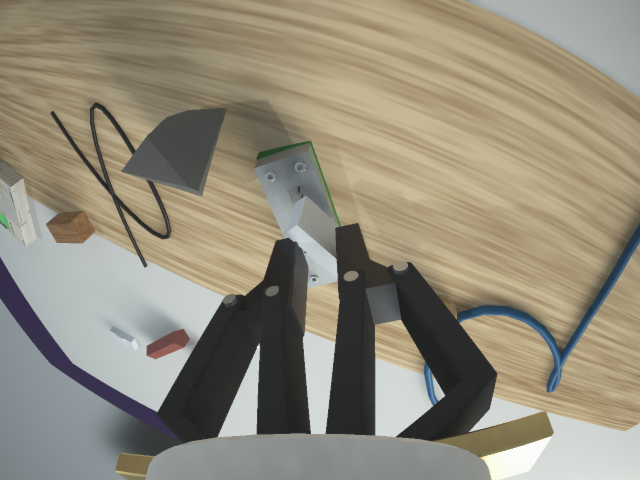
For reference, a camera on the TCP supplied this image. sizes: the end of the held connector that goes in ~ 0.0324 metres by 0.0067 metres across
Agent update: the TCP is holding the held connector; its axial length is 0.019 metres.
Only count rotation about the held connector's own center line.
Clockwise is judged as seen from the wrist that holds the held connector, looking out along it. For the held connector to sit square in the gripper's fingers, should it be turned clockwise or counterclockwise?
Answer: Clockwise
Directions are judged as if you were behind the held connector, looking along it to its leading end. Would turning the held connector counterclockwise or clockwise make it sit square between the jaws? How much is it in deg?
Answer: 28° clockwise
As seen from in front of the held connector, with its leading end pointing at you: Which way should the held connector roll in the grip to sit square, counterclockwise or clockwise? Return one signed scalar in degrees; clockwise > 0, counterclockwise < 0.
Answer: -28
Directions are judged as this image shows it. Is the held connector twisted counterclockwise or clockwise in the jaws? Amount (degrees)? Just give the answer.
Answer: 28° counterclockwise
